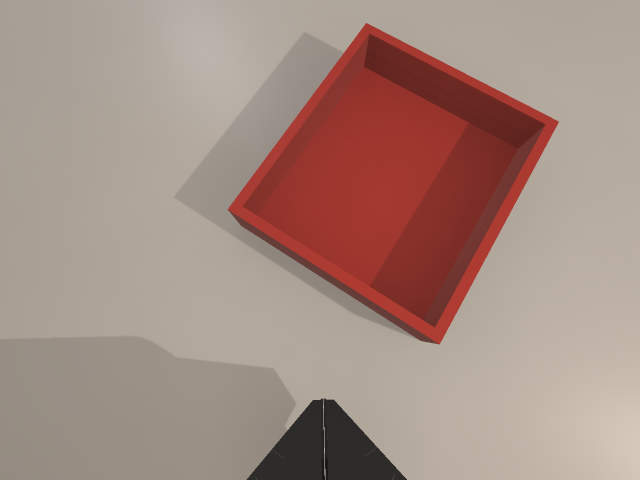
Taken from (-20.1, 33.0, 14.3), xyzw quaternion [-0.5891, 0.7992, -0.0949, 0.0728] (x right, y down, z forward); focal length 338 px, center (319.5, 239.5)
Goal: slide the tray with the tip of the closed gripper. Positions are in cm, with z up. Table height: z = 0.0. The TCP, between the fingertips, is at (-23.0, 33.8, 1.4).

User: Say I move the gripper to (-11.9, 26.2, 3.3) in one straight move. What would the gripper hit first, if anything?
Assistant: The tray
